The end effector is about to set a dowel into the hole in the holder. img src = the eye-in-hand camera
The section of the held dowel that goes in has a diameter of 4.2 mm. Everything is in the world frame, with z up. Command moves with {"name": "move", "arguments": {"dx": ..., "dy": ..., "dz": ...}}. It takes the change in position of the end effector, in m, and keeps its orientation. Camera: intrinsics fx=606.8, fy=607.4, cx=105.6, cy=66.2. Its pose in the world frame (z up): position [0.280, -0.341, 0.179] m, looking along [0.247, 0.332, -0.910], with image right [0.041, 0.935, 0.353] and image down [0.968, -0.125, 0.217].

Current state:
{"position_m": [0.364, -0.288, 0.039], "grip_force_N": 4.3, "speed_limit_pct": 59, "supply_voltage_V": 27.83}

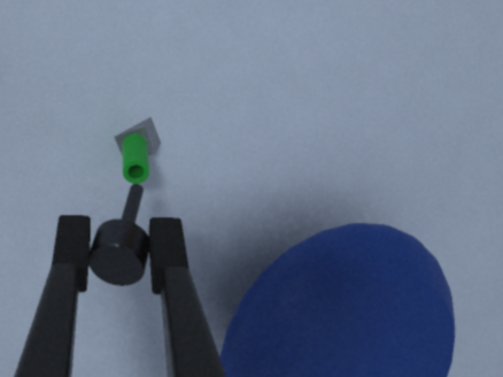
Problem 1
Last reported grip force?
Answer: 4.3 N

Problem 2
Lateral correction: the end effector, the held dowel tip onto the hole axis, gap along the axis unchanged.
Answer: {"name": "move", "arguments": {"dx": -0.001, "dy": 0.000, "dz": 0.000}}
